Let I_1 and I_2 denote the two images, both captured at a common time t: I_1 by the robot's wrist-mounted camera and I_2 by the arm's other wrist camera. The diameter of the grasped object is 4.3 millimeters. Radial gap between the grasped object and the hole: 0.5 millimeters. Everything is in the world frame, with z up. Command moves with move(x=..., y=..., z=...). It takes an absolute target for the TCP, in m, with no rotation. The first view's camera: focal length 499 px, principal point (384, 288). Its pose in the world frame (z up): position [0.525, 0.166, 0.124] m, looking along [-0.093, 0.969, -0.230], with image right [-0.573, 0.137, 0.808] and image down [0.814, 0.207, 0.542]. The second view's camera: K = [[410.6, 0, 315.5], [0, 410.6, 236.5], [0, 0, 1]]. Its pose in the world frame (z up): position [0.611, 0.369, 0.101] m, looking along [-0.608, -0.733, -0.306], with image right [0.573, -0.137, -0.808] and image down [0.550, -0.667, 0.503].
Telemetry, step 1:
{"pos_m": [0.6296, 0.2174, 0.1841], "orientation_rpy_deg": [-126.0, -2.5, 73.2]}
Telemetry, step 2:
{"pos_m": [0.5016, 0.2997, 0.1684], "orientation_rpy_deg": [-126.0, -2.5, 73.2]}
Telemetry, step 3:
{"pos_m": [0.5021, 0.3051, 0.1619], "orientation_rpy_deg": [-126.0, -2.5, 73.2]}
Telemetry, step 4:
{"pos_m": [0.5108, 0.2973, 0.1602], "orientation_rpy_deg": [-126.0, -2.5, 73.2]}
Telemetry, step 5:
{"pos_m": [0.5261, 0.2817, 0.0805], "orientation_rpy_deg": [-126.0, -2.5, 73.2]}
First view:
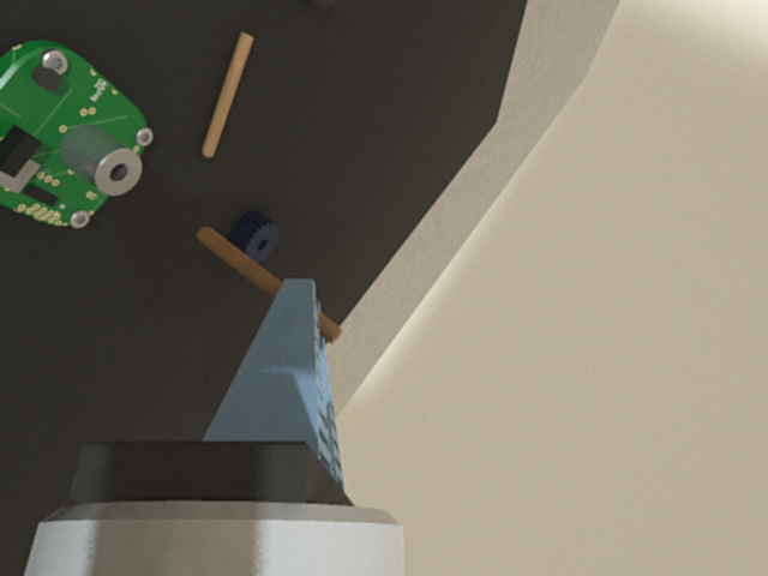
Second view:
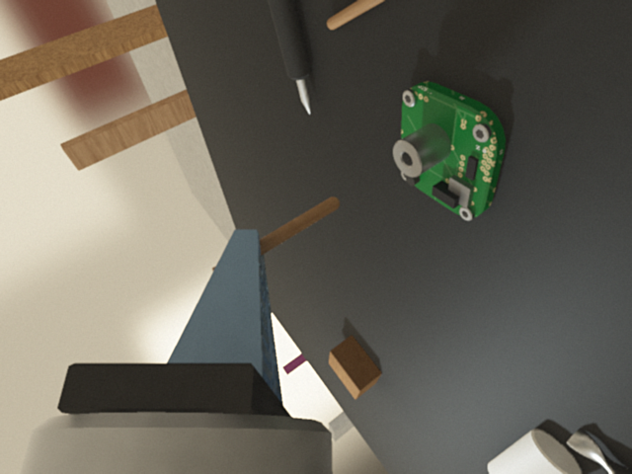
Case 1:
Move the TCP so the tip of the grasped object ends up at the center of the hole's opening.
move(x=0.5261, y=0.2816, z=0.0510)
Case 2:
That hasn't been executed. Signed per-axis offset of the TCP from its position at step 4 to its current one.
[0.0153, -0.0156, -0.0797]
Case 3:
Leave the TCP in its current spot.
move(x=0.5261, y=0.2817, z=0.0805)
